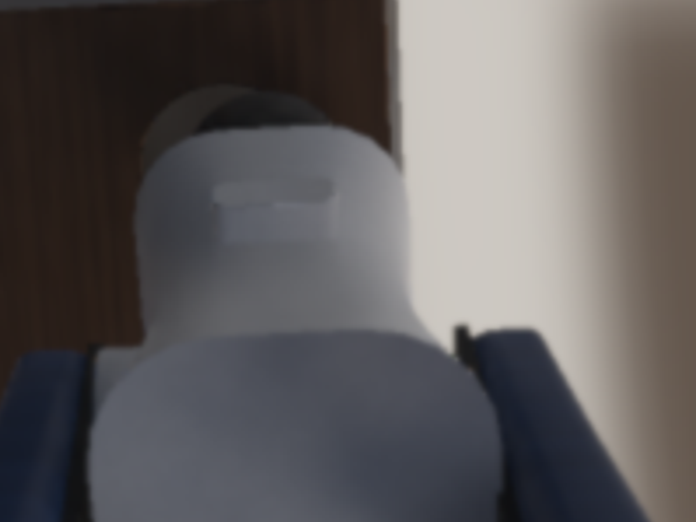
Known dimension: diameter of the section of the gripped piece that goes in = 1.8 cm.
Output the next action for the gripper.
Swing the gripped piece's tail end 3° toward the top of the picture, pivoting on its tip. Shift the gripped piece 5 mm to the left. Then guide it straight in.
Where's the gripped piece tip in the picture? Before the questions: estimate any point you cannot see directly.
(265, 168)
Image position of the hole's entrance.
(224, 168)
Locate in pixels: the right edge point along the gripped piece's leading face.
(343, 168)
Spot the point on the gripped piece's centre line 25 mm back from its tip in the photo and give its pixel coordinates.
(273, 250)
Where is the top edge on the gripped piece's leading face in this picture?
(266, 93)
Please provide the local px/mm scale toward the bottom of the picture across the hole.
8.7
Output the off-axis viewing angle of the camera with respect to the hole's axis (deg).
15
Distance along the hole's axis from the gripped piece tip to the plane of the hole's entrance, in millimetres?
Unclear when looking along the axis: roughly 0 to 4 mm. A side view would settle it.
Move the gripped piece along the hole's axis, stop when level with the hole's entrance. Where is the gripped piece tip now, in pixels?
(265, 166)
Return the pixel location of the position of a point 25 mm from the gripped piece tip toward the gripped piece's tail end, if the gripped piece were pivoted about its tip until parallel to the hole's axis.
(269, 236)
